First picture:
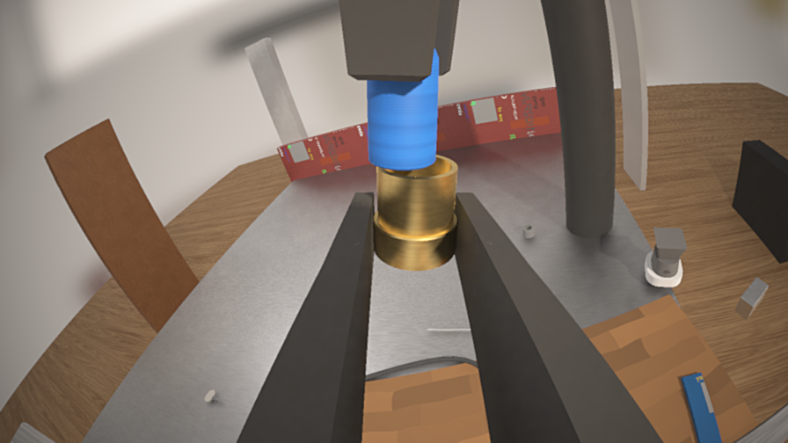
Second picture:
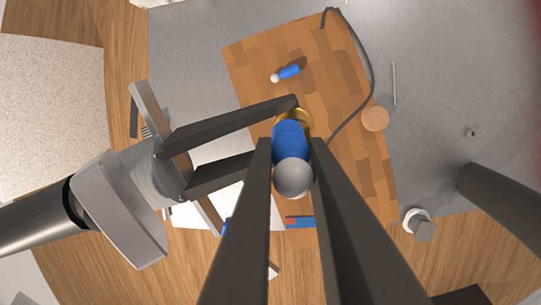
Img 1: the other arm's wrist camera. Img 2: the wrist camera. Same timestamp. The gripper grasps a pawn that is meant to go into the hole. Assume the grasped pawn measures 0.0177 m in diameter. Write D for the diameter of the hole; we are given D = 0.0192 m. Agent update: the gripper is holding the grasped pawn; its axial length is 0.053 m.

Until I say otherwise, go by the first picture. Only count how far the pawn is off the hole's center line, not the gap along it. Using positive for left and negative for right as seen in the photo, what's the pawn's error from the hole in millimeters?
+4 mm
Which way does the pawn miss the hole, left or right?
left
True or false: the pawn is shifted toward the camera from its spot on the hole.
True
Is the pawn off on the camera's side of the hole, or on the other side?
the camera's side
